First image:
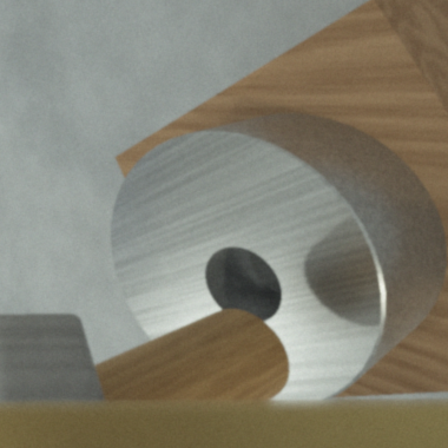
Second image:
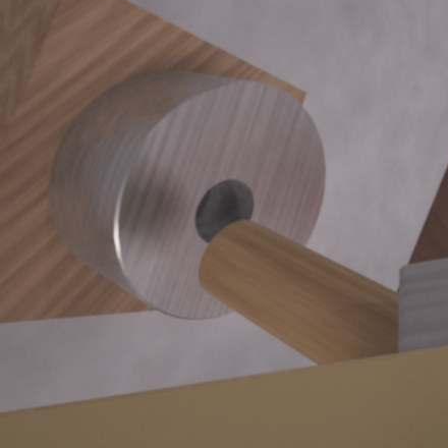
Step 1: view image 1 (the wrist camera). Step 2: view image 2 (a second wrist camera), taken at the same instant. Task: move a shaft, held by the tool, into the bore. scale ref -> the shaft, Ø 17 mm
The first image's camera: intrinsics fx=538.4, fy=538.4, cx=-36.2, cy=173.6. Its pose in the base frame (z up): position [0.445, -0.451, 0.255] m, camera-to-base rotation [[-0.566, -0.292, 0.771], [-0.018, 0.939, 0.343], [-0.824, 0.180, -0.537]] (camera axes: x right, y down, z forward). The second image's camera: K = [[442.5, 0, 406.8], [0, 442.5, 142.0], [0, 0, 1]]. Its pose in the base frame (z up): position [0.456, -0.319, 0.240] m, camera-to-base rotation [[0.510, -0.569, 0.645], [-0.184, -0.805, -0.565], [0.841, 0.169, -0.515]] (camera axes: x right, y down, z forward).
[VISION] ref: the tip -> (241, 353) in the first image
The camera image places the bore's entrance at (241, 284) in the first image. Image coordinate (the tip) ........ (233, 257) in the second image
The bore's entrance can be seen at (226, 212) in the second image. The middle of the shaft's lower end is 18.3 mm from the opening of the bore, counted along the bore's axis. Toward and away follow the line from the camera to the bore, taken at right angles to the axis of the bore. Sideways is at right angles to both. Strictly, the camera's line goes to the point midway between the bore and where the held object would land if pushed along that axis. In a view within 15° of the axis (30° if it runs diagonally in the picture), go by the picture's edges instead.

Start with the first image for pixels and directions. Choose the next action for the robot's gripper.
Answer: Tilt the shaft's back end 3° down in the image and 5° farther from the camera, pivoting on its tip. Move the shaft 10.9 mm up in the image and 3.7 mm farther from the camera. Then slide it straight in.
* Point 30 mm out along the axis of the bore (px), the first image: (155, 330)
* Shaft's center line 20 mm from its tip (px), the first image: (180, 387)
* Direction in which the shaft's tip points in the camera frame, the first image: [0.81, -0.09, 0.58]
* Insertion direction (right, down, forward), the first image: [0.82, -0.18, 0.54]
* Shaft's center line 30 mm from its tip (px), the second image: (342, 318)
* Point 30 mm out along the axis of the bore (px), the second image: (311, 245)
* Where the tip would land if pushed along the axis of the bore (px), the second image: (184, 234)
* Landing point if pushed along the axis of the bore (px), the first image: (289, 322)
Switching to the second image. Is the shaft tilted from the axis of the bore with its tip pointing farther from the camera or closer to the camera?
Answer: Closer
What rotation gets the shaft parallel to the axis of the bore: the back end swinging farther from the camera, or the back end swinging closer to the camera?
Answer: Closer
